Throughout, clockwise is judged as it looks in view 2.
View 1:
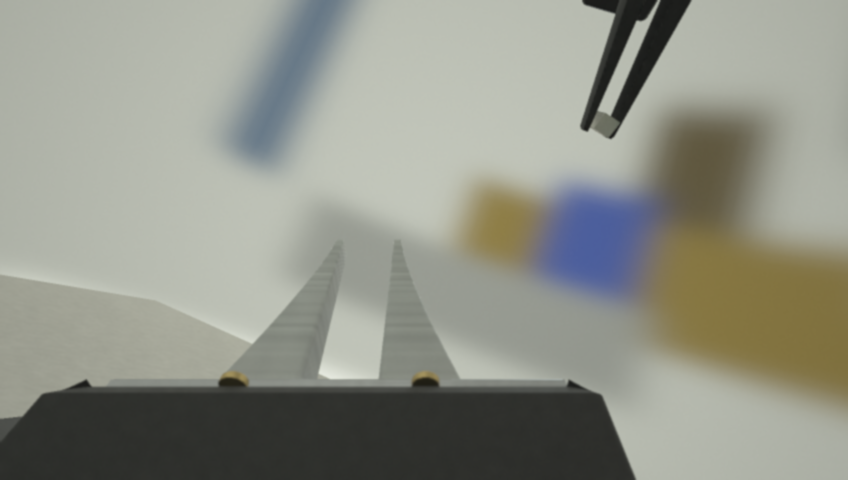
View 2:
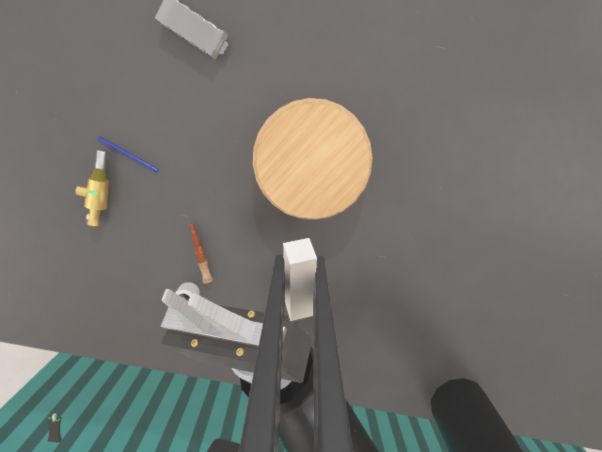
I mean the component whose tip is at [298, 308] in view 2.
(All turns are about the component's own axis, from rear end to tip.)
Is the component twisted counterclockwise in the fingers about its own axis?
yes
